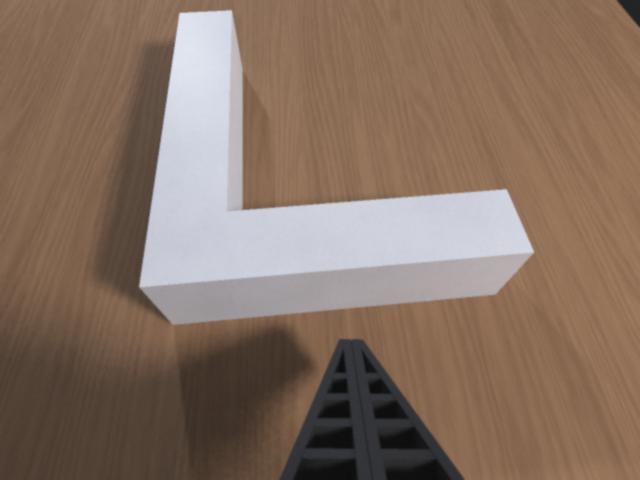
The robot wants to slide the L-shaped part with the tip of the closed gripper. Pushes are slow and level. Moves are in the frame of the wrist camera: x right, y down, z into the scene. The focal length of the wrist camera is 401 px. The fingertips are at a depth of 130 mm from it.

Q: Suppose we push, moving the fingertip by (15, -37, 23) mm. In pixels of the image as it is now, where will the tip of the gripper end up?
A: (384, 245)

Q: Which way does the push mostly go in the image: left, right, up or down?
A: up

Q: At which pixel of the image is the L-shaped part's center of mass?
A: (264, 183)

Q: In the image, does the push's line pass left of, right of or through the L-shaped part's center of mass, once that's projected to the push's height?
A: Right of it

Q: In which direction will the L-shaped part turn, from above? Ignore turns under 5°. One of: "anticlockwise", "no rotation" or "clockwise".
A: anticlockwise

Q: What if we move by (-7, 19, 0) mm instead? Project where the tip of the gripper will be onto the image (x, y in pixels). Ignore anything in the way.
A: (328, 419)

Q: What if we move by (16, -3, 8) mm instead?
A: (394, 343)
